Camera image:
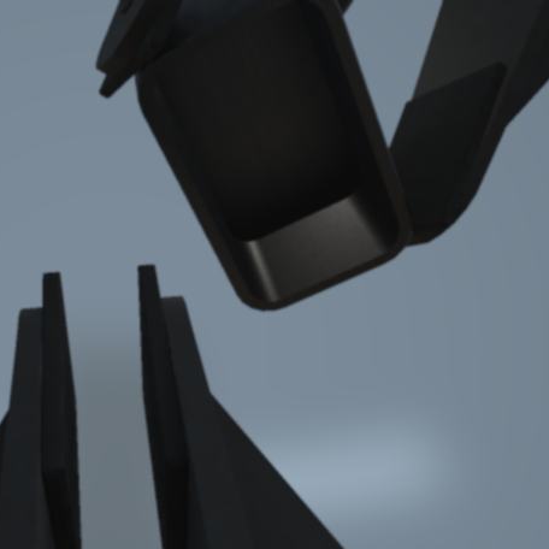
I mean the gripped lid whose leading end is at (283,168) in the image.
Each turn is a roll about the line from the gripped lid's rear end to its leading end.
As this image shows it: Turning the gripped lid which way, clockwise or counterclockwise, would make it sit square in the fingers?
counterclockwise
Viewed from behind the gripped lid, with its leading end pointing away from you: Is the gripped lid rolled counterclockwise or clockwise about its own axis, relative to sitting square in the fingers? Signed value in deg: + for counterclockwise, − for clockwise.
32
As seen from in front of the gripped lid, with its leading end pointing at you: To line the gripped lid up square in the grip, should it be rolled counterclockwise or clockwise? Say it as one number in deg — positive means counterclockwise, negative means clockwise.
32
